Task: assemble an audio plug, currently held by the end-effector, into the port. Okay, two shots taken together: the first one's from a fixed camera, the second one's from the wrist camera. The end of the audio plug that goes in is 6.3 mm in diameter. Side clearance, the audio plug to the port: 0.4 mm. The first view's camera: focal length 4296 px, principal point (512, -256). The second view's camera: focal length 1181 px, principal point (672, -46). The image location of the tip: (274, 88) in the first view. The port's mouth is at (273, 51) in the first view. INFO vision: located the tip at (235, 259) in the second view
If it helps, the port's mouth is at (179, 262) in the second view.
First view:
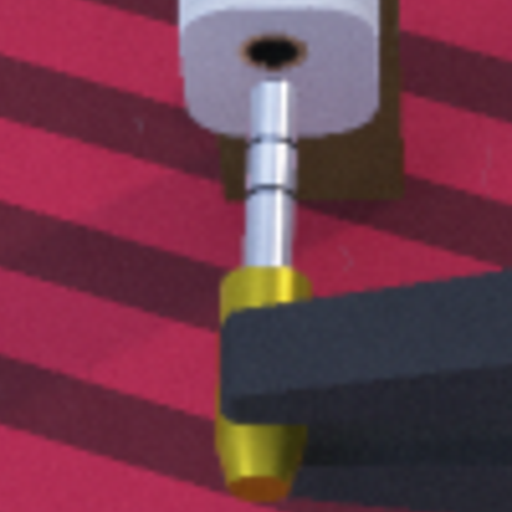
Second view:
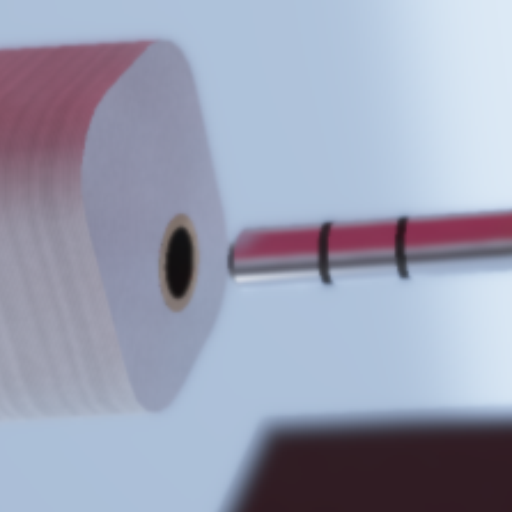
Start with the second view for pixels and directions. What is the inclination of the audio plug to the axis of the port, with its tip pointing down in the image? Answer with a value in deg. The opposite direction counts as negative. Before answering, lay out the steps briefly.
Tip at (235, 259)
20 mm back along its center line: (437, 245)
If it were straight, that would be at (436, 247)
The difference has a component of 2.8 px up in the image
At about 10.33 px/mm, that's 2.8 / 10.33 = 0.3 mm
Its rear end leans asin(0.3 / 20) = 1° that way, so its tip points down in the image
Answer: 1
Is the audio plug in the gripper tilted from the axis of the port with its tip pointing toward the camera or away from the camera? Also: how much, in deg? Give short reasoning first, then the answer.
If it were straight, the audio plug would be seen about 70° from end-on
It's seen about 71° from end-on
Its rear end leans 71 - 70 = 1° away from the camera, so its tip points toward the camera
Answer: Toward, 1 degree
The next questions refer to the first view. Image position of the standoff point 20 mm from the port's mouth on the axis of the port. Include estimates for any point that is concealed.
(271, 181)
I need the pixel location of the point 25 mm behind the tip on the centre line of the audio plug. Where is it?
(268, 253)
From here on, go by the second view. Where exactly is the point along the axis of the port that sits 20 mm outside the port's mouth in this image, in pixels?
(380, 250)
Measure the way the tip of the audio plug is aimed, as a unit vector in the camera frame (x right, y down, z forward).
[-1.00, 0.07, -0.03]
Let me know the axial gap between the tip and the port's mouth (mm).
5.7 mm
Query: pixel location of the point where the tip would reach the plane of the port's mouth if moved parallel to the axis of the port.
(178, 263)
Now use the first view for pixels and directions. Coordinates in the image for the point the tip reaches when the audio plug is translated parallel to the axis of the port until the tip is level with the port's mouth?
(275, 52)
